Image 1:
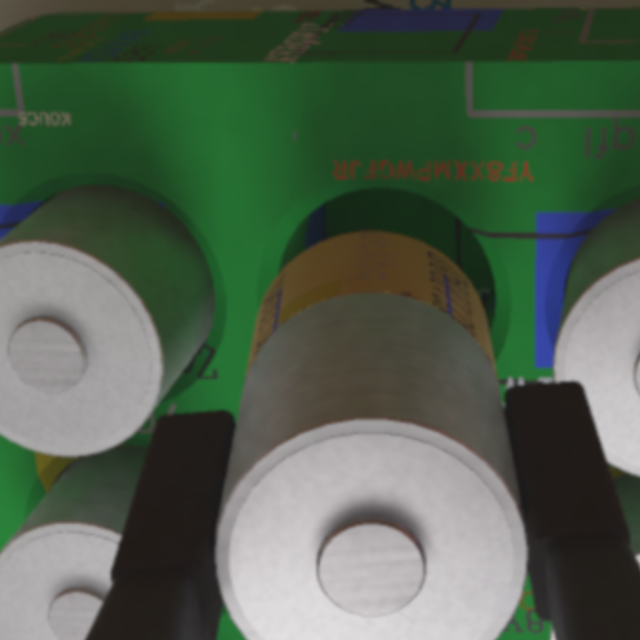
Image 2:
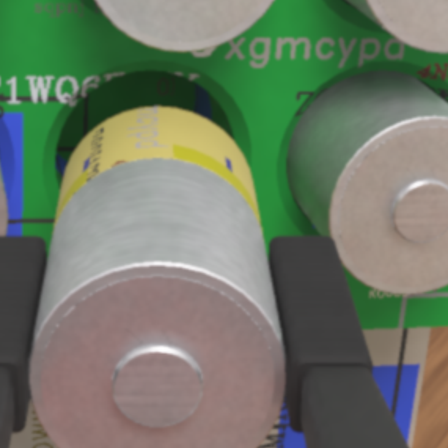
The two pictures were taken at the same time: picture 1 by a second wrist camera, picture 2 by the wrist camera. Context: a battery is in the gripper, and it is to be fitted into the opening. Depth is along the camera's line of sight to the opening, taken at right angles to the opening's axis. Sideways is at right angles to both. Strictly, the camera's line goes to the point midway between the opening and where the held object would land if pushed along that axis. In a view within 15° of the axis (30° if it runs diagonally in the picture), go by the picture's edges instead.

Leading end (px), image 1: (371, 343)
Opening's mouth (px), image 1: (382, 301)
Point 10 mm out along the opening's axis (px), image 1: (367, 331)
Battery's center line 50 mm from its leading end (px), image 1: (371, 562)
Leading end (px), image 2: (157, 199)
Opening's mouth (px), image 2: (148, 164)
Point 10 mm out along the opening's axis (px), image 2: (160, 189)
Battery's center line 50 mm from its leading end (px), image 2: (157, 382)
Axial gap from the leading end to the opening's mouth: 13.5 mm
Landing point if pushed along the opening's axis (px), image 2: (141, 164)
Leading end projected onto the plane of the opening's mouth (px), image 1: (391, 301)

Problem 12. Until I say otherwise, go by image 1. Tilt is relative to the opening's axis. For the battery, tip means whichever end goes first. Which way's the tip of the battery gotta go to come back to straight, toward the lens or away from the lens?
Toward

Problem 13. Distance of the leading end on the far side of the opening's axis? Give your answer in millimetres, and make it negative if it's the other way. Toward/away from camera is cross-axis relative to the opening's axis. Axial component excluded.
-0.5

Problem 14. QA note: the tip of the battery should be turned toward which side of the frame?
Right

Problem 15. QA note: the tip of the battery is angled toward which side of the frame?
Left
